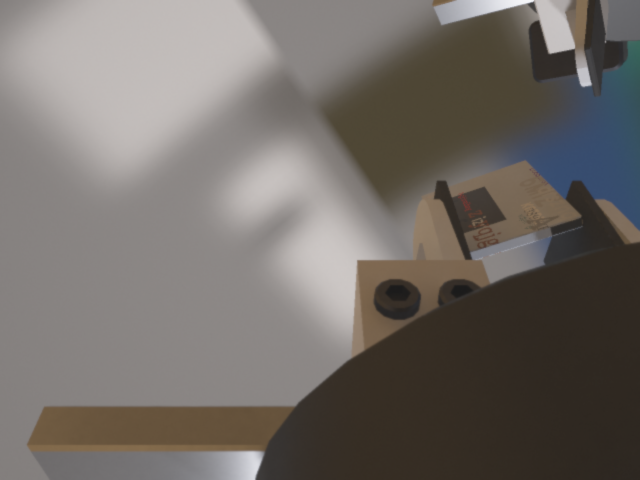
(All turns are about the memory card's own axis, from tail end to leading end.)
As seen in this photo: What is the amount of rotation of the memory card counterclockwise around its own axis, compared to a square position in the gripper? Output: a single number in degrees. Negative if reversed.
21.8
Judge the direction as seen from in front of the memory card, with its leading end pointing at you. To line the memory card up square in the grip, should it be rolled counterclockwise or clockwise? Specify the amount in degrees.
21.8 degrees counterclockwise
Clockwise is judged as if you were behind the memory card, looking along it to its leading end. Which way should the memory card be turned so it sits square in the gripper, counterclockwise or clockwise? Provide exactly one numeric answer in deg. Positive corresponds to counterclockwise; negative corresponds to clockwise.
-21.8
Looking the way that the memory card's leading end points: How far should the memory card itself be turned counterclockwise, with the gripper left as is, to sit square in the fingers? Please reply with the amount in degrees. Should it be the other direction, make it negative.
-21.8
